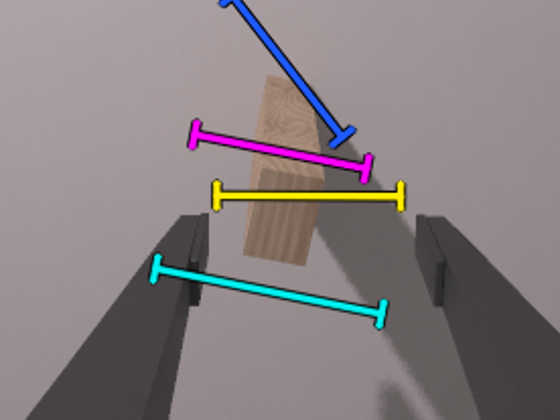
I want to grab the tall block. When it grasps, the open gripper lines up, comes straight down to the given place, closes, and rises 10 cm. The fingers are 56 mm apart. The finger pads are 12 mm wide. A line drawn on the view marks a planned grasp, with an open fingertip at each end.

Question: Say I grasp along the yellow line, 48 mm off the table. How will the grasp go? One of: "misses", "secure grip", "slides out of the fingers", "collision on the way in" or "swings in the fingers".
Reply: secure grip
